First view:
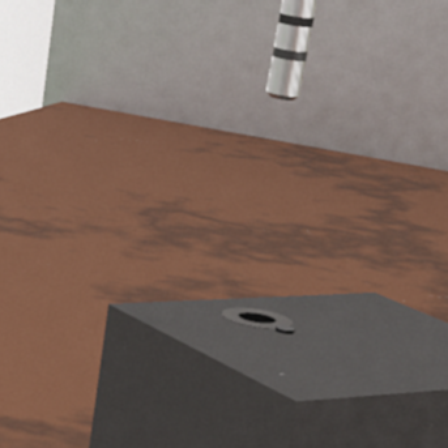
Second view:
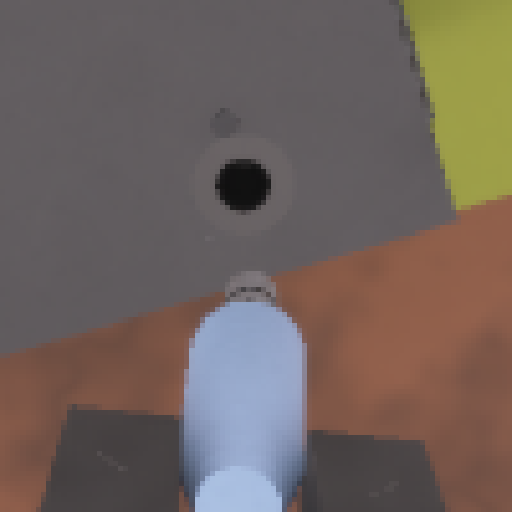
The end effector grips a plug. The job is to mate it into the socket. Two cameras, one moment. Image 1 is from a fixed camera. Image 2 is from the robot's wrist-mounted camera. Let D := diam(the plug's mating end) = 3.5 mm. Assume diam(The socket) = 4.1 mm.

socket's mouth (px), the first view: (257, 318)
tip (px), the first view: (282, 98)
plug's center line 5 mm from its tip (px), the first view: (290, 50)
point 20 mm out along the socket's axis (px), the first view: (286, 135)
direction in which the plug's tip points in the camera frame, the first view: [-0.13, 0.94, 0.30]
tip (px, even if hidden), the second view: (251, 294)
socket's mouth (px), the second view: (243, 184)
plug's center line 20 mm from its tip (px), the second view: (245, 386)
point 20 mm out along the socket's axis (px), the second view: (243, 258)
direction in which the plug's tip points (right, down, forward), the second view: [-0.01, -0.21, 0.98]
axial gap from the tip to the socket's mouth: 23.6 mm
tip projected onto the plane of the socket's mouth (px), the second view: (250, 203)
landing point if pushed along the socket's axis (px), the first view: (247, 314)
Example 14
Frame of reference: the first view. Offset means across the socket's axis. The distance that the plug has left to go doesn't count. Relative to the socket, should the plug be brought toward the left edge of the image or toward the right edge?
It should be brought toward the right edge.
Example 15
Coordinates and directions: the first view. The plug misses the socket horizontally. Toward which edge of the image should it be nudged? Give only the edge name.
right
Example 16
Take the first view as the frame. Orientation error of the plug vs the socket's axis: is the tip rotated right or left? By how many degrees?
1.3 deg left
